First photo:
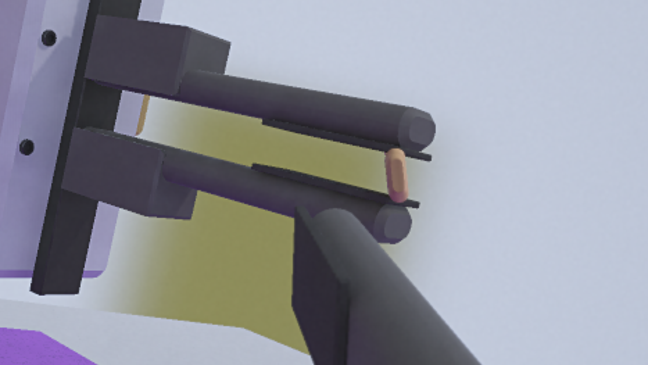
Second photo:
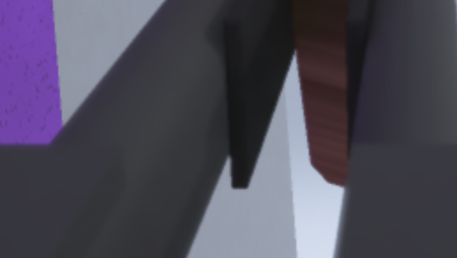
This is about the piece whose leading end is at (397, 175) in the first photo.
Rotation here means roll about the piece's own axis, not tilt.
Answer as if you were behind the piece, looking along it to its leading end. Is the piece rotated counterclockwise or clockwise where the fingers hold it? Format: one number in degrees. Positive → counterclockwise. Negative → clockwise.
-20

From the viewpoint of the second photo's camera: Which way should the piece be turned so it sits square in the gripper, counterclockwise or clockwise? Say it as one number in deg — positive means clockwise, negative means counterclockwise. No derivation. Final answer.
-20

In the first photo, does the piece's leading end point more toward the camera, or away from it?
Toward

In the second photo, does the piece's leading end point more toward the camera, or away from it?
Away

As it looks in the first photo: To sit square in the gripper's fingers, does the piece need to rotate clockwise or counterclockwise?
Clockwise
